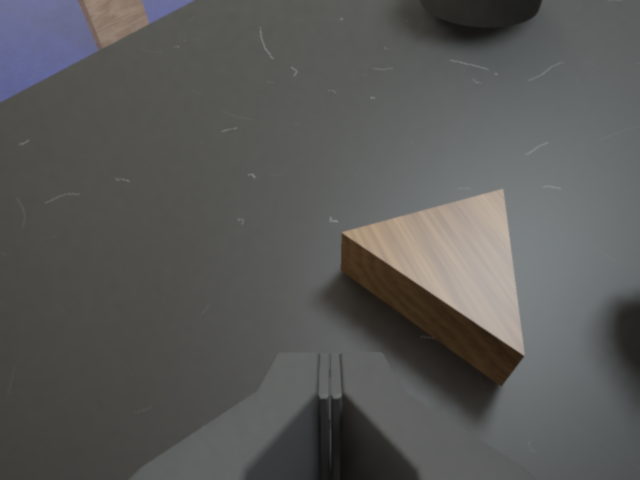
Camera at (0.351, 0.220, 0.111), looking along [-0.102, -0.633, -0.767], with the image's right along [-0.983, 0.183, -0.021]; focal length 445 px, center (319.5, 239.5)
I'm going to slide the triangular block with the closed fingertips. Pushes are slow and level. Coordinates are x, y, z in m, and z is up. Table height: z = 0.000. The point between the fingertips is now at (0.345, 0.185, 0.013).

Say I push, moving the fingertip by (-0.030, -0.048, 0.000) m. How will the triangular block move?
It slides, and turns clockwise by about 40° (seen from above).
